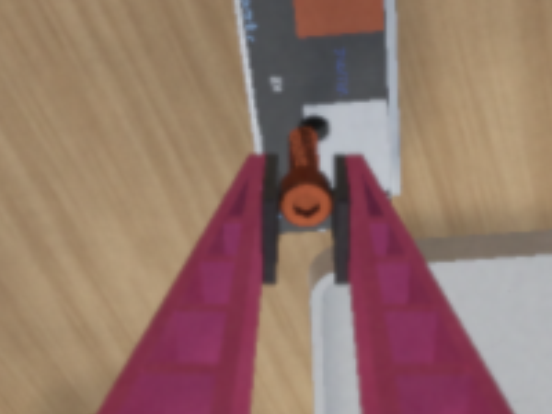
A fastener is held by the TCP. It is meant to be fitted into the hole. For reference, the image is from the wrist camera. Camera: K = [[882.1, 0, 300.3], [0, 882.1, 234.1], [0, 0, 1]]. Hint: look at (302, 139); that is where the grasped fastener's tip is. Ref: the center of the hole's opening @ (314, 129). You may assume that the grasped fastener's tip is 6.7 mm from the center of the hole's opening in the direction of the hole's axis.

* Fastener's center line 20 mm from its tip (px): (305, 191)
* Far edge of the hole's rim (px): (314, 143)
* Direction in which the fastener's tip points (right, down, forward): [-0.02, -0.55, 0.84]
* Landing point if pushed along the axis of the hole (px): (303, 122)
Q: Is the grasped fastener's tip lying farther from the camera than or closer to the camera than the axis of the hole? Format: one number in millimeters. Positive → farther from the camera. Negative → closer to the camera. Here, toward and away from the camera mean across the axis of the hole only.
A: -1.5
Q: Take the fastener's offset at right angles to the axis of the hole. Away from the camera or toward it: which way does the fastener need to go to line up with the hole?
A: away
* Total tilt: 3.6°
